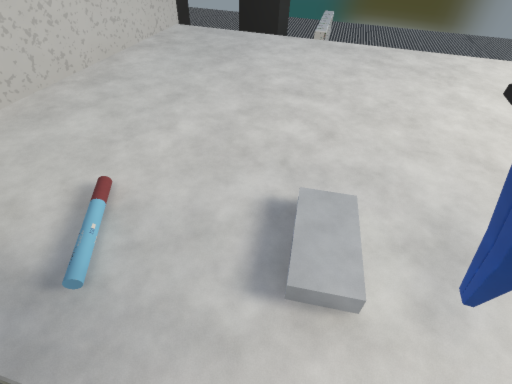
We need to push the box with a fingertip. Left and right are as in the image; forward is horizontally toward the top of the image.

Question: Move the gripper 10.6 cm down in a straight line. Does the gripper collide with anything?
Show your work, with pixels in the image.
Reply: Path of the gripper's tip: [465, 298] to [394, 365]
Height above the table: 9.9 cm to -0.7 cm
After 10.0 cm, a finger hits the table at [400, 359].
Answer: Yes.
